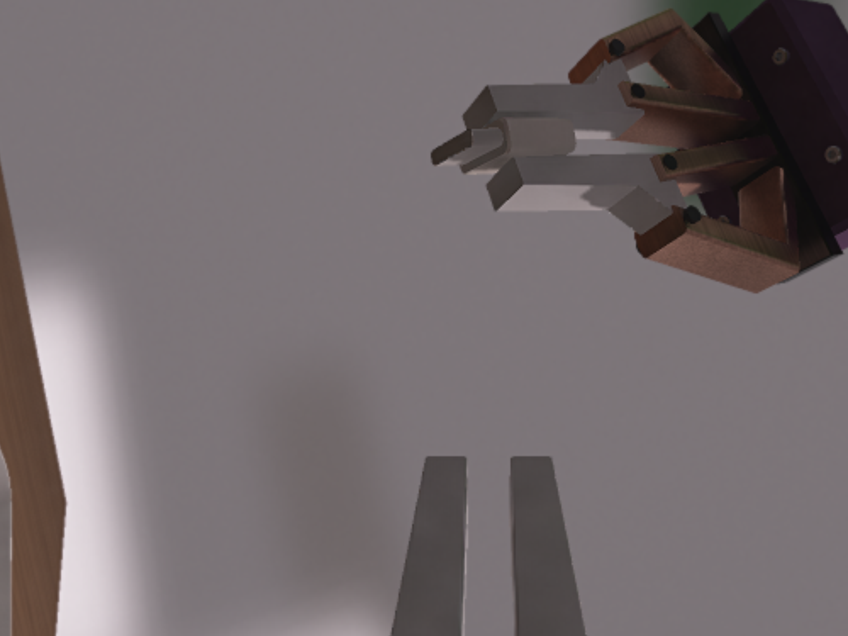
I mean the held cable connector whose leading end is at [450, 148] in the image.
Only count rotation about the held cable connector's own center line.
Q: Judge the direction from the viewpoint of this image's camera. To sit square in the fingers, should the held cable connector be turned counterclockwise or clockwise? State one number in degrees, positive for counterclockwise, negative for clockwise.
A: 15.4
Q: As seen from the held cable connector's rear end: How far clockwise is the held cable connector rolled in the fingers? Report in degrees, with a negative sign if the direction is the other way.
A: -15.4
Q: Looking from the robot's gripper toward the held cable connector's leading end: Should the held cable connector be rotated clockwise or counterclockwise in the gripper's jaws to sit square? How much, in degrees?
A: 15.4 degrees clockwise
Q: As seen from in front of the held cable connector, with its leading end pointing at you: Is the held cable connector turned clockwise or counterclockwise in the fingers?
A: Clockwise
